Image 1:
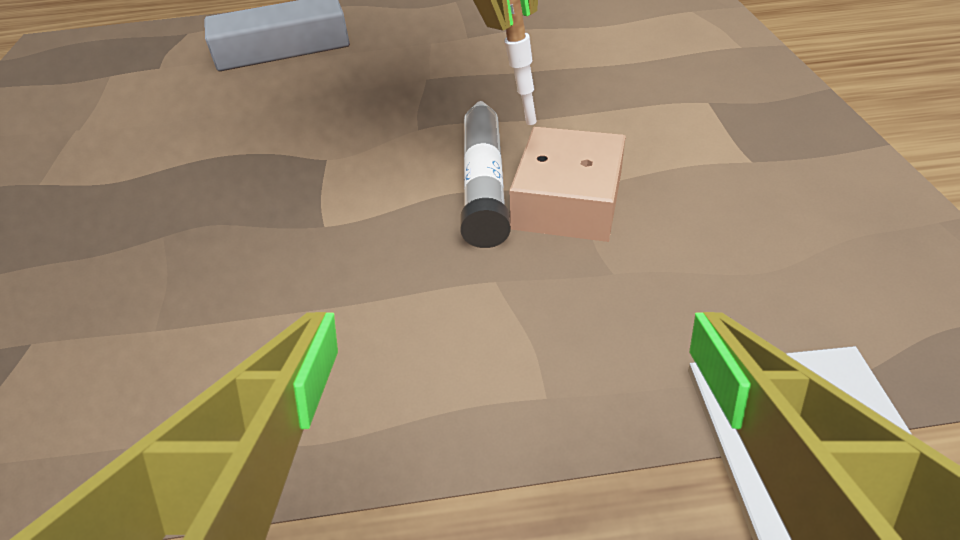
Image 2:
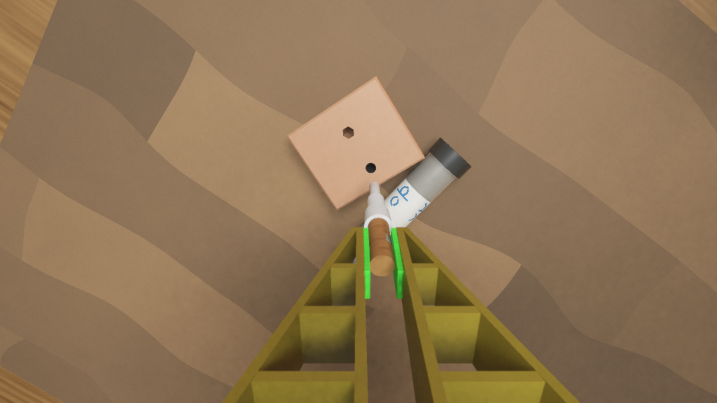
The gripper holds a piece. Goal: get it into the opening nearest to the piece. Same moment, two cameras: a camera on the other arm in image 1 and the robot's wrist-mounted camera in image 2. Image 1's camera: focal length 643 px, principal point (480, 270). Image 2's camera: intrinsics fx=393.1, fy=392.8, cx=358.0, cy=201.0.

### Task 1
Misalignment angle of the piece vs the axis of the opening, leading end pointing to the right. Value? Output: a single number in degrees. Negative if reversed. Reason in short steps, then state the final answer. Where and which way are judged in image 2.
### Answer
Leading end at (374, 186)
50 mm back along its center line: (380, 245)
If it were straight, that would be at (368, 225)
The difference has a component of 12.2 px to the right
At about 3.14 px/mm, that's 12.2 / 3.14 = 3.9 mm
Its rear end leans asin(3.9 / 50) = 4° that way, so its leading end points to the left
Answer: -4
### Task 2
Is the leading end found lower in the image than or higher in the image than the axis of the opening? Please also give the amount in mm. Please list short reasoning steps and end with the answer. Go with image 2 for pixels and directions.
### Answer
Leading end at (374, 186), opening at (370, 168)
Gap along the axis ≈ 17.9 mm
Pushed straight in, it lands at (375, 177)
Its miss has a component of 8.9 px toward the bottom of the picture
Scale that way ≈ 2.04 px/mm
Offset = 8.9 / 2.04 = 4.4 mm
Answer: 4.4 mm lower
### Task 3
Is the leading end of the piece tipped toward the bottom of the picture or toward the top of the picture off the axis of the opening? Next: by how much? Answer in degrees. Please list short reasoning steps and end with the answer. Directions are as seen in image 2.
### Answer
Leading end at (374, 186)
50 mm back along its center line: (380, 245)
If it were straight, that would be at (368, 225)
The difference has a component of 19.8 px toward the bottom of the picture
At about 2.92 px/mm, that's 19.8 / 2.92 = 6.8 mm
Its rear end leans asin(6.8 / 50) = 8° that way, so its leading end points toward the top of the picture
Answer: 8 deg up
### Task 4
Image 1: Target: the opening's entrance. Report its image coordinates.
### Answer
(542, 158)
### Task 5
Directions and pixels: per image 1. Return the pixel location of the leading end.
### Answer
(531, 122)
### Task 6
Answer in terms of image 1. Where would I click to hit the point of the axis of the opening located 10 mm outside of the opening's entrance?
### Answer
(542, 139)
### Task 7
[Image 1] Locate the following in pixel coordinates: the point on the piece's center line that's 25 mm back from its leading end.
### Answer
(521, 68)
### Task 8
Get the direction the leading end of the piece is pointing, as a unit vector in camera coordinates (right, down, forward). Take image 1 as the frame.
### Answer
[0.21, 0.73, 0.65]
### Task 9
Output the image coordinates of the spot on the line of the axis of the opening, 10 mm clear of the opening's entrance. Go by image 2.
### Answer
(369, 172)
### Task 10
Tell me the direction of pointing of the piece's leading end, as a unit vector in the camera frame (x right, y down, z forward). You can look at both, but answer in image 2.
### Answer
[0.00, -0.42, 0.91]
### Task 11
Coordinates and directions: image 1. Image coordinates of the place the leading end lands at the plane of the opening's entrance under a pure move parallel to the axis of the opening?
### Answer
(531, 157)
